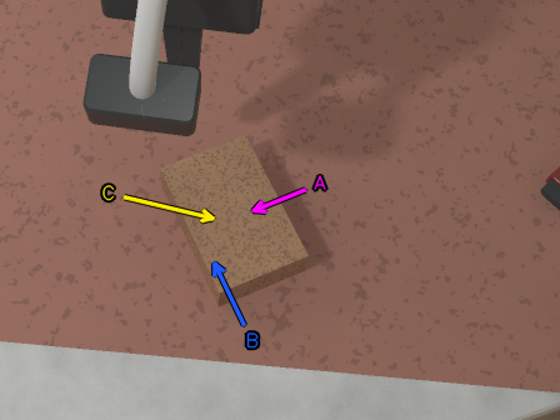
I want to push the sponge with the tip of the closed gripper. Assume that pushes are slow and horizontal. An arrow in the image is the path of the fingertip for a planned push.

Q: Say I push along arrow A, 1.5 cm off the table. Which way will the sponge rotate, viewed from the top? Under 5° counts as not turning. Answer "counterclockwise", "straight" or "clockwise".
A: straight
